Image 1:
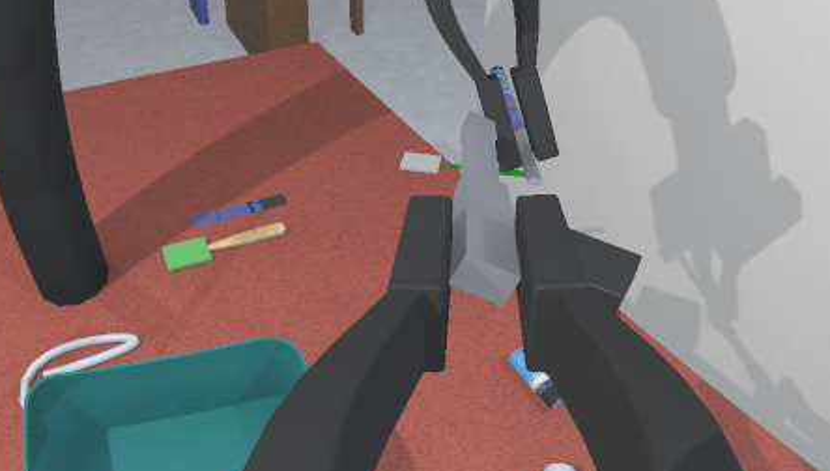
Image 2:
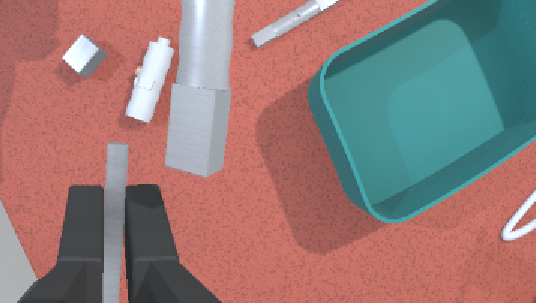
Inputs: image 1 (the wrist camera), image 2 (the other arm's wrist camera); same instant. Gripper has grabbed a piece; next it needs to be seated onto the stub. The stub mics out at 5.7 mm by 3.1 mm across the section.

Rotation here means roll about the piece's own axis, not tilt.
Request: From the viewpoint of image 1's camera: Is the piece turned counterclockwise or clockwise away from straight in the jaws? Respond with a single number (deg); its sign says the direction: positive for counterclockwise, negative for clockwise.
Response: -27
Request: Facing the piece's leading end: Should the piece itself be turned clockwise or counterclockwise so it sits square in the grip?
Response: clockwise
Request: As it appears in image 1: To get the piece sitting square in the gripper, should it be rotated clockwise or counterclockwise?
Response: counterclockwise
